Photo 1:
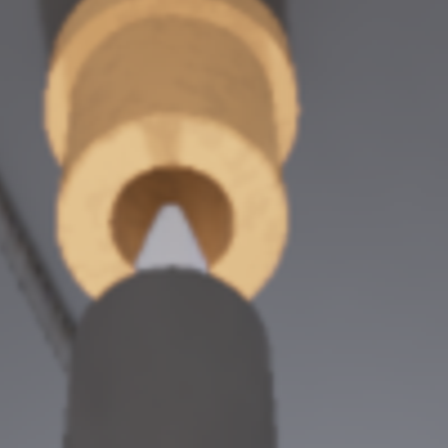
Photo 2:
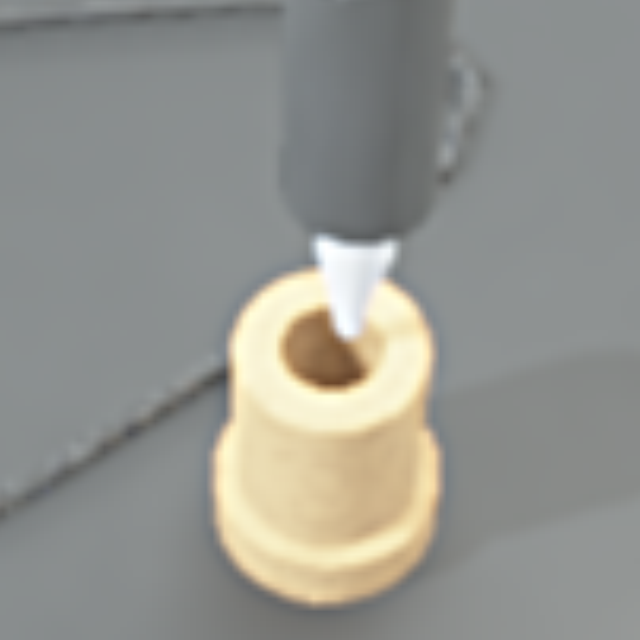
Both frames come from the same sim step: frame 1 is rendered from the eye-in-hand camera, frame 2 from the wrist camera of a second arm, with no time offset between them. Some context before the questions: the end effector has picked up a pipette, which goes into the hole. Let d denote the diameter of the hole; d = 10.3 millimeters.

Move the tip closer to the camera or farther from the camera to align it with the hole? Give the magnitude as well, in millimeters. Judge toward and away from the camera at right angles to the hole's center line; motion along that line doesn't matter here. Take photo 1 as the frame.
farther, 1.8 mm

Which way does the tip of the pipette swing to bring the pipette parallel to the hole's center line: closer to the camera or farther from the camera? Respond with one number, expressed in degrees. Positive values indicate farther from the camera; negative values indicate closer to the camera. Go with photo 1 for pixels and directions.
0
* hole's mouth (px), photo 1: (172, 223)
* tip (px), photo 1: (170, 217)
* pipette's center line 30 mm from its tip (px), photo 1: (170, 418)
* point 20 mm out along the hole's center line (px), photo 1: (172, 350)
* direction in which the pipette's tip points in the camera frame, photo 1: [-0.02, -0.21, 0.98]
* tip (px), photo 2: (350, 328)
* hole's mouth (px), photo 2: (332, 348)
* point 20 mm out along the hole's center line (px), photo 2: (337, 220)
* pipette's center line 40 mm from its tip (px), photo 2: (367, 48)
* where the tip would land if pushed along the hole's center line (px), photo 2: (350, 343)
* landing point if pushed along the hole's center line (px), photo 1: (170, 202)
